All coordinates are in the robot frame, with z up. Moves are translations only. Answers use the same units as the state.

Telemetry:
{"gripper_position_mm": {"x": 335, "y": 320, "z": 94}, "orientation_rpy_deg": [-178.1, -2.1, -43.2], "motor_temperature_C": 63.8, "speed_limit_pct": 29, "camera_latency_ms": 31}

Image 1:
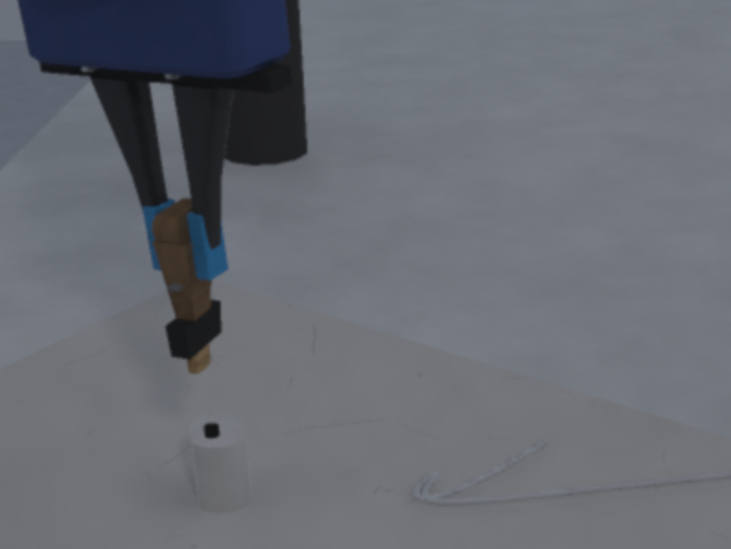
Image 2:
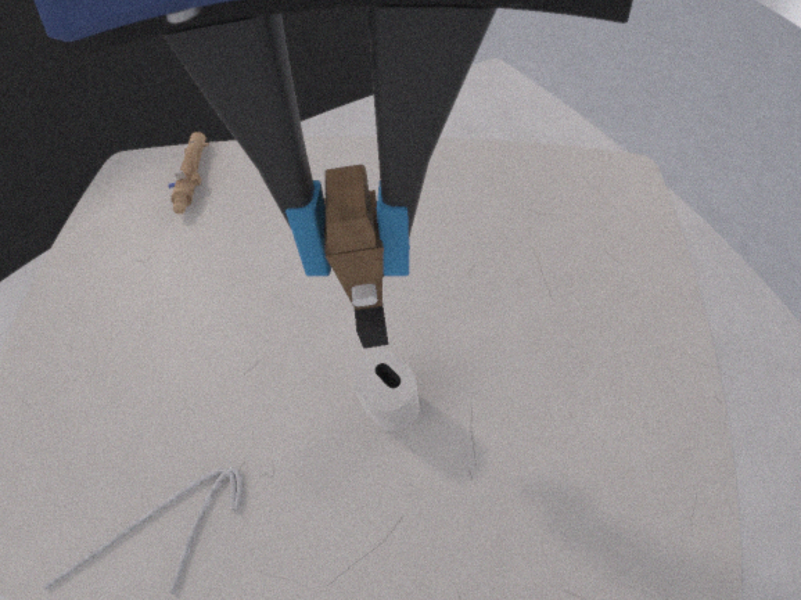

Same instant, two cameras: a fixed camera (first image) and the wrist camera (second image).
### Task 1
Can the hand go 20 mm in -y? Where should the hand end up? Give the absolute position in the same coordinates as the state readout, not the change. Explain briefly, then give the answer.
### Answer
Now at {"x": 335, "y": 320, "z": 94}
Move by {"x": 0, "y": -20, "z": 0}
x: 335 + 0 = 335
y: 320 - 20 = 300
z: 94 + 0 = 94
=> {"x": 335, "y": 300, "z": 94}
